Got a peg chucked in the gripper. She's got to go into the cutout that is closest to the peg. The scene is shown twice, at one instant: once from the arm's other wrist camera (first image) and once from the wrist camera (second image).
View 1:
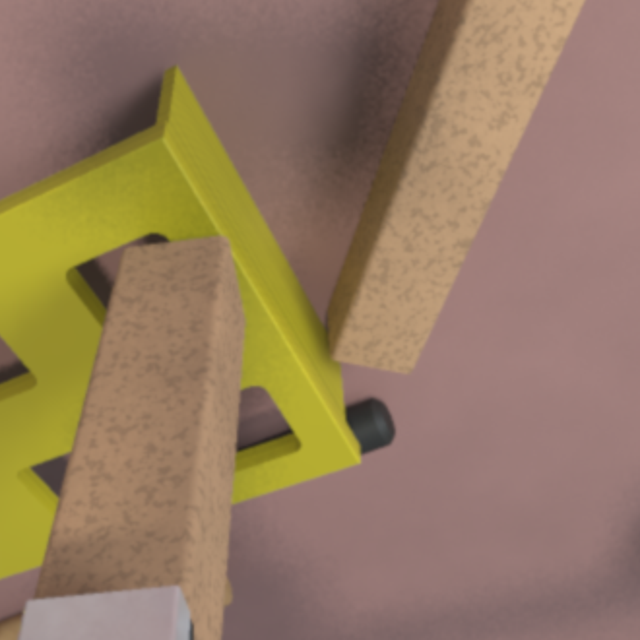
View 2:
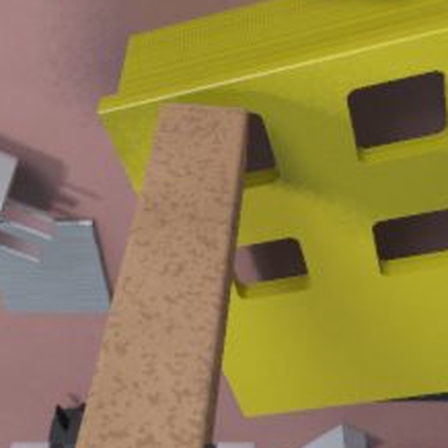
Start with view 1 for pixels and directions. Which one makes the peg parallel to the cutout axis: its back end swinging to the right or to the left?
Right

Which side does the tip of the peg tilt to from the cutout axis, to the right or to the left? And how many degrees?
2° right

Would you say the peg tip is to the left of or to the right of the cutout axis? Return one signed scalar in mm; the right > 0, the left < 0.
9.0

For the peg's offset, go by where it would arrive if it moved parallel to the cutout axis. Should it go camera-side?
No.

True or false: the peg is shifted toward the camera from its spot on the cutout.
True

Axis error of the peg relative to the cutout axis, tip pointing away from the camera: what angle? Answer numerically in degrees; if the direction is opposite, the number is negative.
3

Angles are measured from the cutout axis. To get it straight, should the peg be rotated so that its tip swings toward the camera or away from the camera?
Toward the camera

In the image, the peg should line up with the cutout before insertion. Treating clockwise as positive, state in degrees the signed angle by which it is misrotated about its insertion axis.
+17°
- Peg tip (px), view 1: (185, 288)
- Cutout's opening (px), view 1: (140, 294)
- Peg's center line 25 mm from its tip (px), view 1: (172, 364)
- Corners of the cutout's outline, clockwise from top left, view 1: (59, 272), (161, 227), (218, 315), (121, 353)
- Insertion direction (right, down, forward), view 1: [0.02, -0.72, 0.69]
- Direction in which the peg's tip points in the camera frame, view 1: [0.05, -0.67, 0.74]
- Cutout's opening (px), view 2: (227, 157)
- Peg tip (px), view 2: (204, 140)
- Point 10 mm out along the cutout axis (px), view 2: (226, 181)
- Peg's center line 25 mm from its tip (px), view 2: (192, 208)
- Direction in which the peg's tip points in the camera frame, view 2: [0.11, -0.76, 0.64]
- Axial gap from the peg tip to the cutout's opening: 8.2 mm
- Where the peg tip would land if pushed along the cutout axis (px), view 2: (206, 121)
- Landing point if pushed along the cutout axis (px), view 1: (187, 264)

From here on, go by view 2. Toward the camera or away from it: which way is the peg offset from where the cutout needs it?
Toward
